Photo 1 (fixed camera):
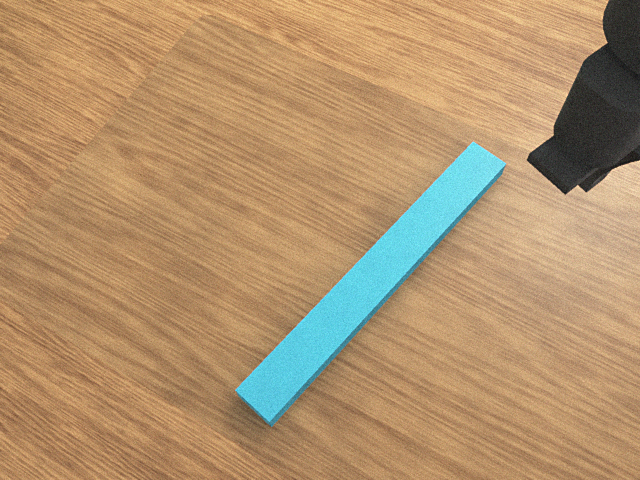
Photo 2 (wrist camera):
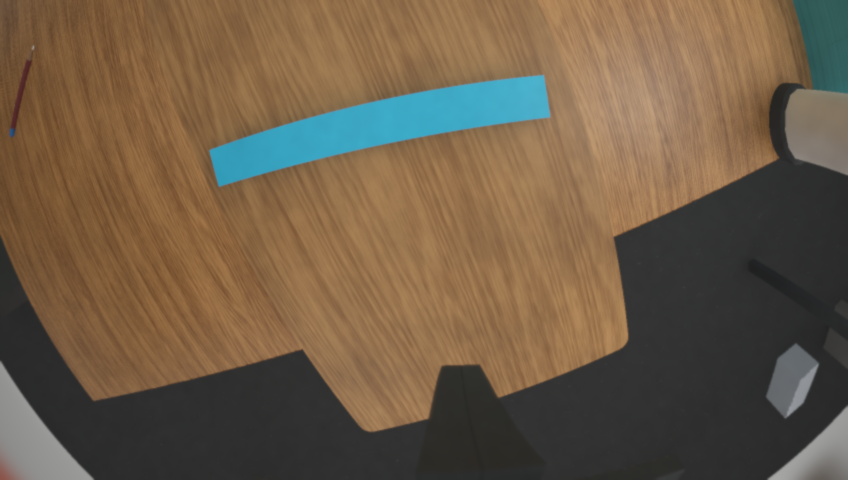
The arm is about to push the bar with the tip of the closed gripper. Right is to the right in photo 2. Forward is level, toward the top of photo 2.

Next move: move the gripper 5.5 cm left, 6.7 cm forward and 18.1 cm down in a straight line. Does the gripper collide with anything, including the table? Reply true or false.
true
